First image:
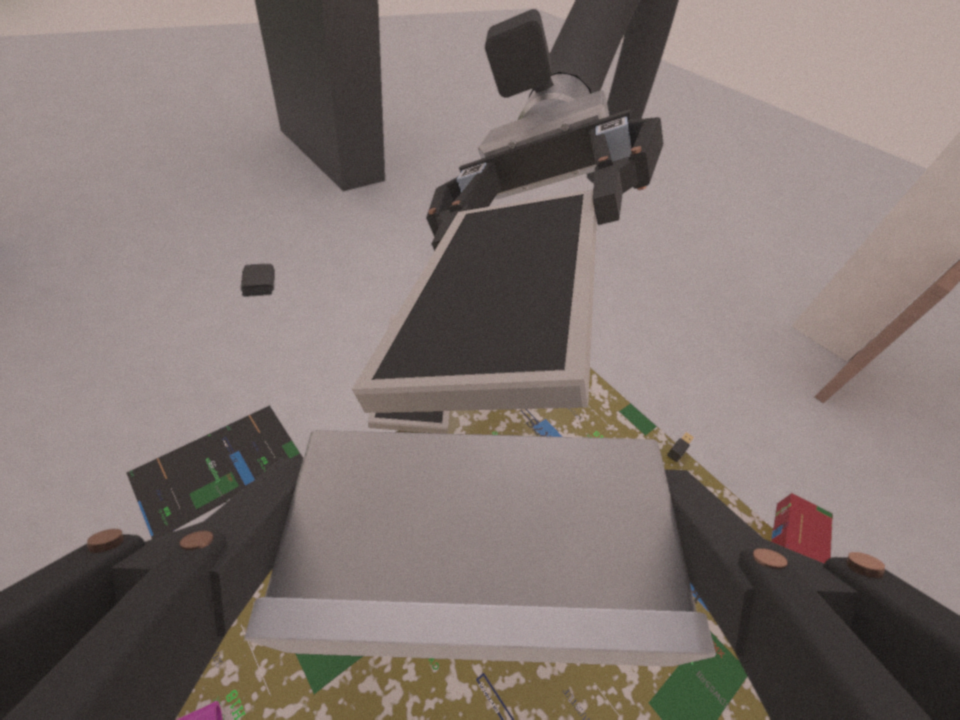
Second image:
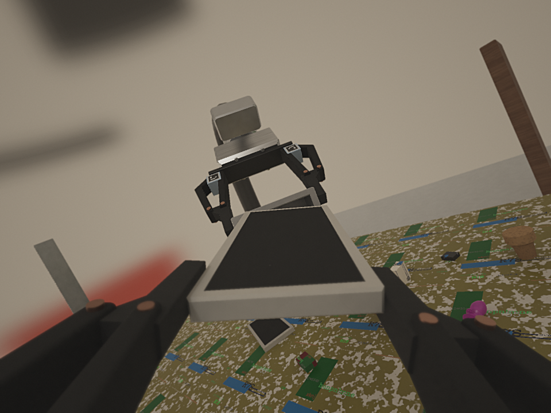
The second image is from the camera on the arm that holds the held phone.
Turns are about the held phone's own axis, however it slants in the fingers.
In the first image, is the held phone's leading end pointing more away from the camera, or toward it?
Toward
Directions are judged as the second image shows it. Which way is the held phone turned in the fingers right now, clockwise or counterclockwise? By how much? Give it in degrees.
6° counterclockwise
